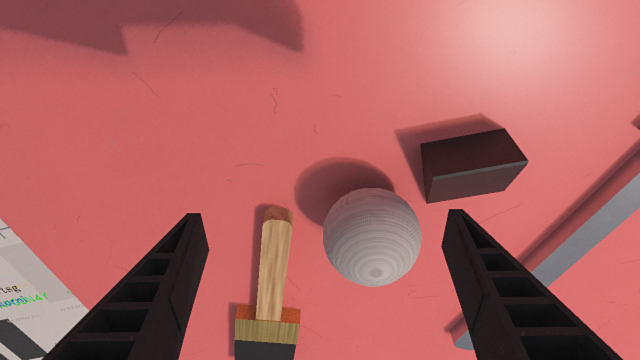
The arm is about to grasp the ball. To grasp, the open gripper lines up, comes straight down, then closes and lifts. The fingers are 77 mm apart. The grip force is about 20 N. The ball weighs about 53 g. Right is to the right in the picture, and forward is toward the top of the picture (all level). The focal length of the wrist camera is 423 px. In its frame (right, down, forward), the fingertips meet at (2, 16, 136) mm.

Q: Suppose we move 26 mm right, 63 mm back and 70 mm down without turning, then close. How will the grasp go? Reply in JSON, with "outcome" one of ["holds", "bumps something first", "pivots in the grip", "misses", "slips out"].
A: {"outcome": "holds"}

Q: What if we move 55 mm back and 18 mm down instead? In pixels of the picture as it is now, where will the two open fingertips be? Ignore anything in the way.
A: (234, 298) and (412, 295)

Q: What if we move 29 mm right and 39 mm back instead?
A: (298, 308) and (503, 305)

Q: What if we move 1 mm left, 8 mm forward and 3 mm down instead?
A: (199, 206) and (442, 202)

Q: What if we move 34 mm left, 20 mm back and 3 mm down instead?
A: (119, 267) and (335, 264)

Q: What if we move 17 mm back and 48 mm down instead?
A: (235, 184) and (411, 181)

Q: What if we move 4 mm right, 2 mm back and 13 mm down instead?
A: (224, 210) and (446, 207)

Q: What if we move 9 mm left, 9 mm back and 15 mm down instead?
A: (192, 221) and (404, 218)
